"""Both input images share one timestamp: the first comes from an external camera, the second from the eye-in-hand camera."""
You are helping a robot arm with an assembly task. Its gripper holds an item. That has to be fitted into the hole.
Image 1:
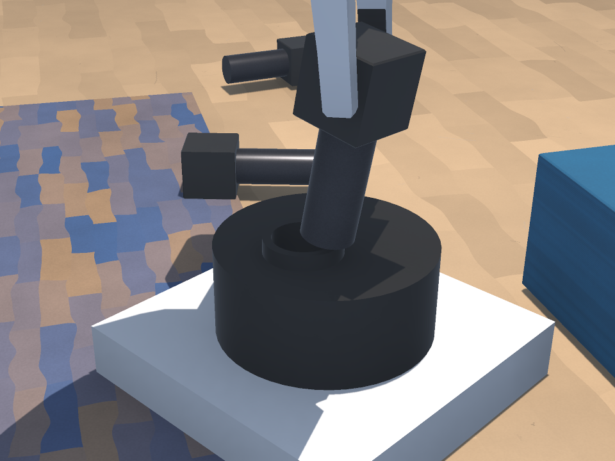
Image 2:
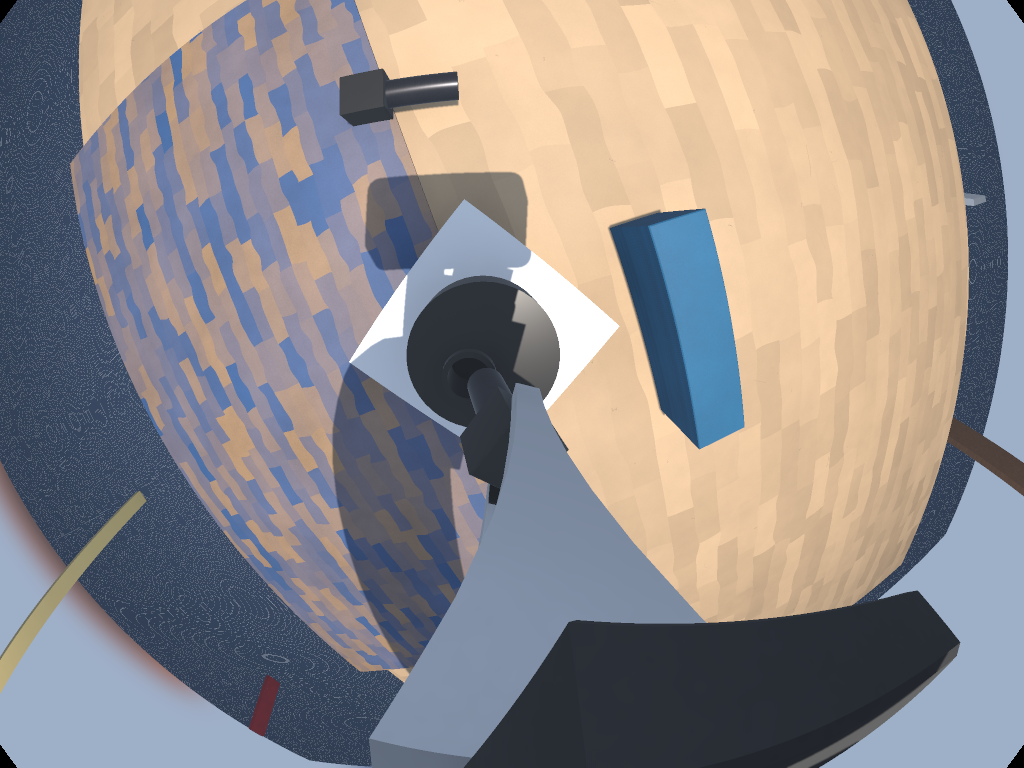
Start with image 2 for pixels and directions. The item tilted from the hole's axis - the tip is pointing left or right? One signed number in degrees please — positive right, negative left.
-9
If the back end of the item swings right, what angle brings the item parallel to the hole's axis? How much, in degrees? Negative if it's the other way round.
-9
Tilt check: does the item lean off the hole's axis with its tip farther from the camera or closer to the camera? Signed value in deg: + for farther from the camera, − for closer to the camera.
-3
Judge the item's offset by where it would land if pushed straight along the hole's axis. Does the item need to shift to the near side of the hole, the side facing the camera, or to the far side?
near
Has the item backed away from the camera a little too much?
Yes
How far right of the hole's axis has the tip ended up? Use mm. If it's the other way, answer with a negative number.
+8
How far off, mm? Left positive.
-8 mm
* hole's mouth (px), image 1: [303, 236]
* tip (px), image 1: [327, 234]
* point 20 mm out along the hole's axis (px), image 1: [303, 177]
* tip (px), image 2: [485, 385]
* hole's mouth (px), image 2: [469, 378]
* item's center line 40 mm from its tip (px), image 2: [504, 428]
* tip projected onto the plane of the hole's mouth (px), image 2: [485, 383]
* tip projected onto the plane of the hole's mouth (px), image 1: [327, 241]
